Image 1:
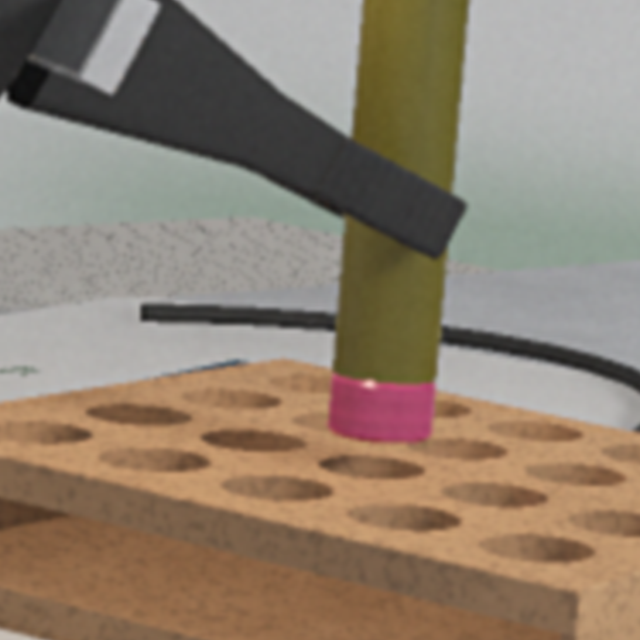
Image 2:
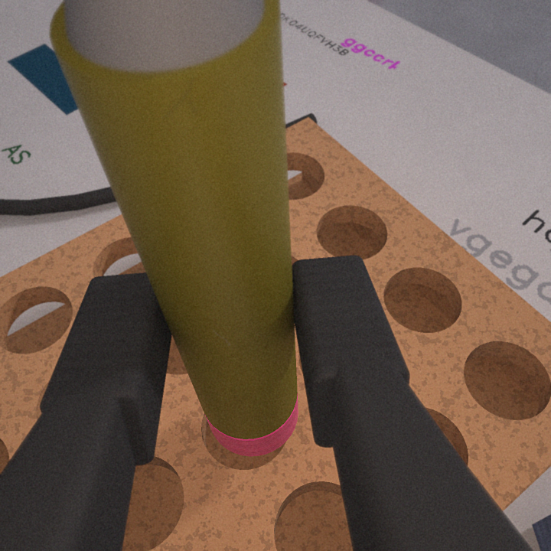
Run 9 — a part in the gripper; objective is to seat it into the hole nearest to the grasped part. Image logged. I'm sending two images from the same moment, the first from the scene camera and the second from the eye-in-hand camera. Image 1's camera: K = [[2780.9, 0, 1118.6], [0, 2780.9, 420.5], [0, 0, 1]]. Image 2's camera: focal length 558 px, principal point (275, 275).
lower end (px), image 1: (379, 435)
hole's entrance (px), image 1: (372, 467)
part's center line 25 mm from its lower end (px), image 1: (390, 302)
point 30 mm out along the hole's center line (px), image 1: (384, 309)
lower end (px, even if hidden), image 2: (253, 412)
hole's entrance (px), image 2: (245, 424)
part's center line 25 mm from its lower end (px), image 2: (241, 359)
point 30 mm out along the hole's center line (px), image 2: (233, 366)
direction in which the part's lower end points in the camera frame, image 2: [0.05, 0.58, 0.82]
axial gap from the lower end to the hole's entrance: 6.7 mm
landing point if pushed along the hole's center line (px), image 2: (255, 423)
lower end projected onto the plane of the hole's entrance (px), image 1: (376, 470)
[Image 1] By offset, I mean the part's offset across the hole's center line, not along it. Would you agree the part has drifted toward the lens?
Yes
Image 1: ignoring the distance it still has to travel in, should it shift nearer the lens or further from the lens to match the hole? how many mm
further from the lens, 2.0 mm
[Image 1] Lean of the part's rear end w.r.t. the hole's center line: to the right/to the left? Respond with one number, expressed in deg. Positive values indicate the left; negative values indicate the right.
0
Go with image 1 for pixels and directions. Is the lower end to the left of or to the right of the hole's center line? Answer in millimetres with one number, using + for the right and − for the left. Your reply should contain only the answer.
0.9
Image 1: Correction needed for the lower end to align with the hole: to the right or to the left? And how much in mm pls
0.9 mm left
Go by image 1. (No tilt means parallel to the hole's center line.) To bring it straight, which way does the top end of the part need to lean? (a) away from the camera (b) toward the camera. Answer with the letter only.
b
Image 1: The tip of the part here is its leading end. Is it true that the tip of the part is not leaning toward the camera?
No
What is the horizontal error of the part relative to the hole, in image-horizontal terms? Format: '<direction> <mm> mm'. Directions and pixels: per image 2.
right 2.2 mm
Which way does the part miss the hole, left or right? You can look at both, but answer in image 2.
right
